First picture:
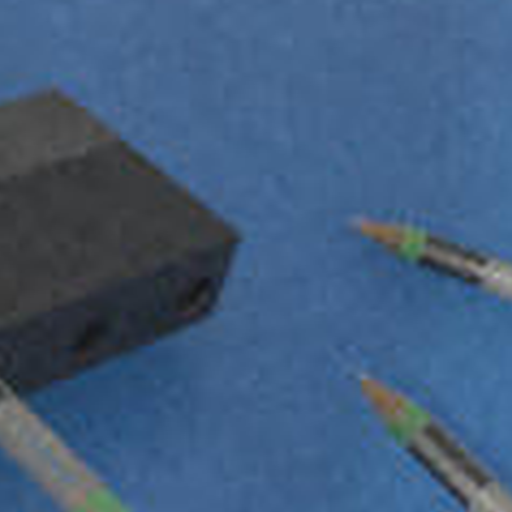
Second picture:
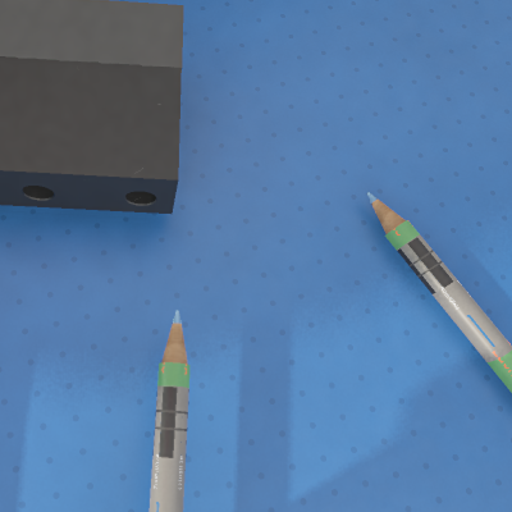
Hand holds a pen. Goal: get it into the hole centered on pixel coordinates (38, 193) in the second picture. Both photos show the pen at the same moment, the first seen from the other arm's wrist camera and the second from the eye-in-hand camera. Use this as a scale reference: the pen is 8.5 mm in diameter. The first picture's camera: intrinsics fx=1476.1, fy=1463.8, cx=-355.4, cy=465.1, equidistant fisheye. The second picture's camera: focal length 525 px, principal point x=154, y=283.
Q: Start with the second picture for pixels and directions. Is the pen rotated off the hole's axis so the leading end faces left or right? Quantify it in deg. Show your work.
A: Leading end at x=177, y=310
30 mm back along its center line: x=171, y=422
If it were straight, that would be at x=174, y=422
The difference has a component of 3.4 px left
At about 3.78 px/mm, that's 3.4 / 3.78 = 0.9 mm
Its rear end leans asin(0.9 / 30) = 2° that way, so its leading end points right
Final answer: 2 degrees right
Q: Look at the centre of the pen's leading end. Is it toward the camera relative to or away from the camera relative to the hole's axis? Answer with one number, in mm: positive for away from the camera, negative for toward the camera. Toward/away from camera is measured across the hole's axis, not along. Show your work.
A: The second picture: leading end at x=177, y=310, hole at x=38, y=193
The first picture: leading end at x=350, y=369, hole at x=90, y=337
Let g be the gap along the axis, d the offset away from the second picture's camera, and s the offset to the right in the second picture
s ≈ 42.3 mm
In the second picture it looks 26.6 mm out along the axis: 0.9 g + 0.42 d - 0.06 s = 26.6
In the first picture it looks -32.3 mm across the axis (down is positive): 0.75 d - 0.66 s = -32.3
Solving: g = 35.1 mm, d = -5.8 mm
Final answer: -5.8
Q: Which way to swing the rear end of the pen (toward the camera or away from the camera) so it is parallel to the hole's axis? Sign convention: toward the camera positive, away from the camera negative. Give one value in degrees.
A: 1
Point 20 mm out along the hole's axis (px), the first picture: x=157, y=400
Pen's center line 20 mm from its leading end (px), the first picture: x=417, y=433
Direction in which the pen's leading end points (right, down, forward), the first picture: [-0.47, -0.66, 0.59]
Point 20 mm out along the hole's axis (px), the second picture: x=31, y=256
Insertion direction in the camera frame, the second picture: [0.04, -0.96, 0.28]
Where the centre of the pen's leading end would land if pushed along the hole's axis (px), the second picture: x=180, y=196
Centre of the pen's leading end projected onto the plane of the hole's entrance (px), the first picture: x=233, y=268
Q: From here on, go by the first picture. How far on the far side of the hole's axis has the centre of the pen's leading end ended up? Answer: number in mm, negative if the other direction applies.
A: 29.8
